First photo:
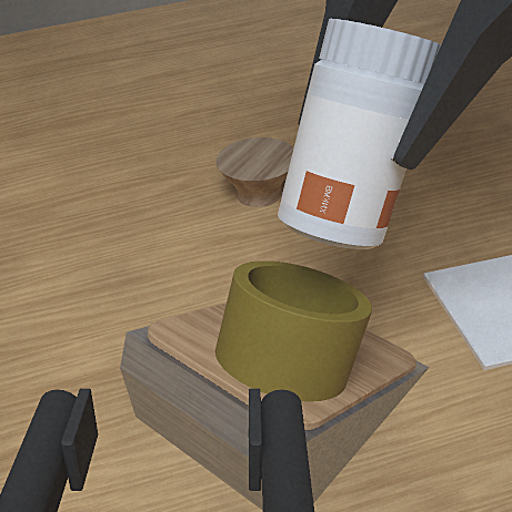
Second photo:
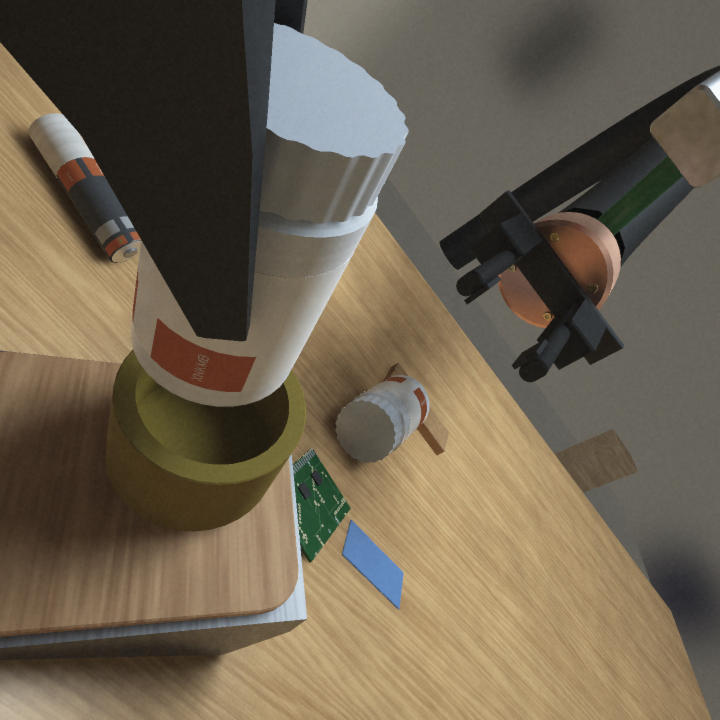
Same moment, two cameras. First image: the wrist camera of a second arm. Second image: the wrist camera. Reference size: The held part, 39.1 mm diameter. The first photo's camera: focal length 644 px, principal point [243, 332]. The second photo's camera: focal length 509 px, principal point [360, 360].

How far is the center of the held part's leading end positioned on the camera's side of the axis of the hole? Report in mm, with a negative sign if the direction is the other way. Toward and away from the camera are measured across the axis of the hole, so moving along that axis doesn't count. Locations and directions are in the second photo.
0
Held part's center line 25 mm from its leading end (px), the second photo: [238, 272]

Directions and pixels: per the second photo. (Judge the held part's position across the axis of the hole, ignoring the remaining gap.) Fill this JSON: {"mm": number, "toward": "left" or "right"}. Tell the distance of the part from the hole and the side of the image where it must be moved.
{"mm": 5, "toward": "right"}

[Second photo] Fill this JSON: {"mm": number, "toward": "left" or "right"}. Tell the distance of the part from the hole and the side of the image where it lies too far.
{"mm": 5, "toward": "left"}
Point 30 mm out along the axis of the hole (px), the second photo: [243, 327]
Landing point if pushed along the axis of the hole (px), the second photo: [199, 391]
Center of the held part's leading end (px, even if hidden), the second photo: [215, 343]

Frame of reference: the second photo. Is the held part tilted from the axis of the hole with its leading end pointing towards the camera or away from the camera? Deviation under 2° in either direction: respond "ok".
ok

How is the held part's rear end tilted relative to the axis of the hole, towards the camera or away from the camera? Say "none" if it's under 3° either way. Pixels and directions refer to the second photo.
none
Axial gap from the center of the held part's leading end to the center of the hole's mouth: 22 mm
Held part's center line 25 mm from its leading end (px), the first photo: [348, 163]
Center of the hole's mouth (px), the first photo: [303, 288]
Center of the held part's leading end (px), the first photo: [328, 232]
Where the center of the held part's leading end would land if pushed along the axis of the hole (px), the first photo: [312, 287]
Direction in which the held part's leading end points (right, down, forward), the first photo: [-0.22, 0.89, 0.40]
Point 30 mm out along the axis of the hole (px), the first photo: [326, 211]
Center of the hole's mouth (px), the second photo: [217, 395]
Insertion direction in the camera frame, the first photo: [-0.23, 0.88, 0.42]

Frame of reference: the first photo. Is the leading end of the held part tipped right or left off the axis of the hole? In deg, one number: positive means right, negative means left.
1
